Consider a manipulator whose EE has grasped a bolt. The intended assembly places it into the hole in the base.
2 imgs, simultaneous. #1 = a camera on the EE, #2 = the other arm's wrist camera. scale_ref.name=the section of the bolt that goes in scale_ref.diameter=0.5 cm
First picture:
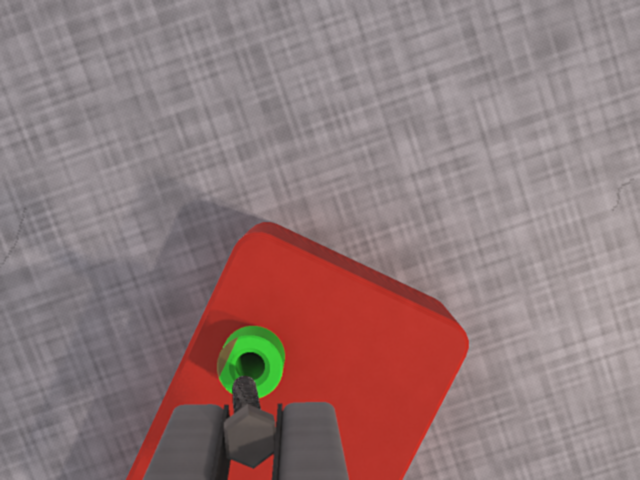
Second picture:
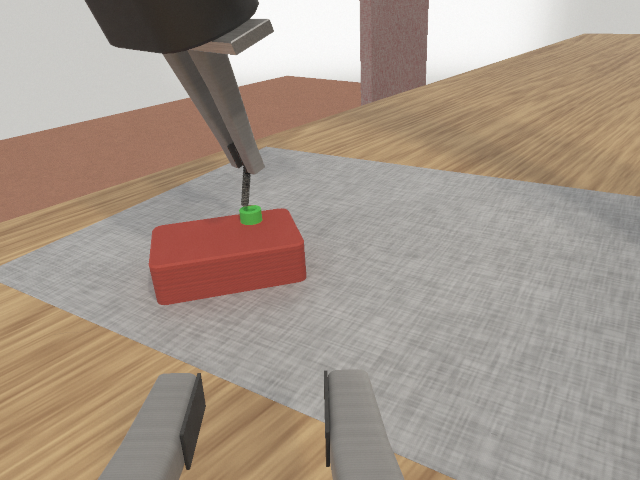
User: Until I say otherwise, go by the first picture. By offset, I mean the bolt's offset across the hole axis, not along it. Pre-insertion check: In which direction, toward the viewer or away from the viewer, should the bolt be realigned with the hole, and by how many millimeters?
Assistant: Toward the viewer, 3.1 mm
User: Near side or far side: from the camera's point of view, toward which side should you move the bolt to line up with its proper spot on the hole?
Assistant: Near side
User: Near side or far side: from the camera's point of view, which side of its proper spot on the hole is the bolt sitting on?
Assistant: Far side
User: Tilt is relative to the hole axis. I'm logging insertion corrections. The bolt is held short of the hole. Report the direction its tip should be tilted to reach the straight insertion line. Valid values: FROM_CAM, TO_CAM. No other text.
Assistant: TO_CAM
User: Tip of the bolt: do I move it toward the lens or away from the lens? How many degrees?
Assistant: Toward the lens, 9.0°
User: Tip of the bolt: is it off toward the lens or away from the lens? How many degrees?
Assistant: Away from the lens, 9.0°
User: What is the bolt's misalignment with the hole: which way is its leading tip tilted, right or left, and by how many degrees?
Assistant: Left, 5.9 degrees
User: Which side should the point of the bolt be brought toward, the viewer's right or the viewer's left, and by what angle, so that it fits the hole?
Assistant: The viewer's right, 5.9°
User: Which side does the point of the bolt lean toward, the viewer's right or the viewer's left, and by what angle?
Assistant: The viewer's left, 5.9°
